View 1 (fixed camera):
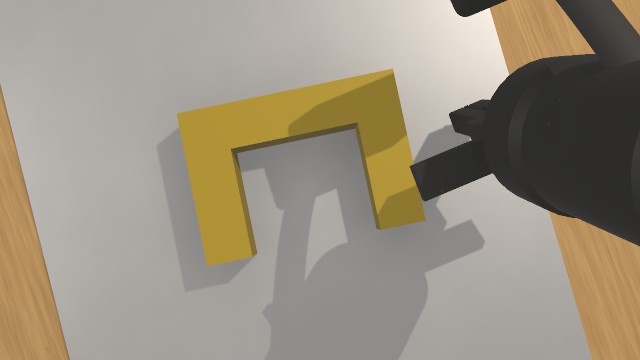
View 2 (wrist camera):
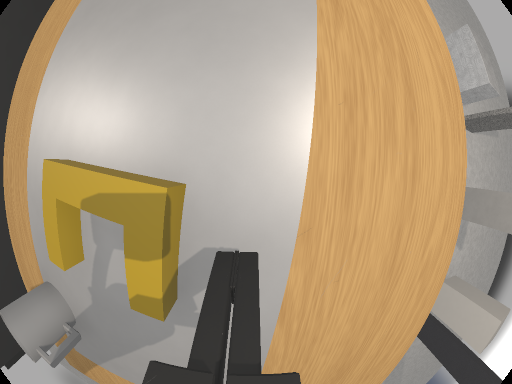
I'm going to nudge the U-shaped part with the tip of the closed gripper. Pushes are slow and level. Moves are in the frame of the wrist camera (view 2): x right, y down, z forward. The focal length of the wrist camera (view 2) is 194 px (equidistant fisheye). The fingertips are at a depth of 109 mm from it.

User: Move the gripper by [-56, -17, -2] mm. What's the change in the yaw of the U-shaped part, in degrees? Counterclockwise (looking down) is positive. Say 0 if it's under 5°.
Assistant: 0

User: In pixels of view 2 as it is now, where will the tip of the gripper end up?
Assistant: [148, 227]
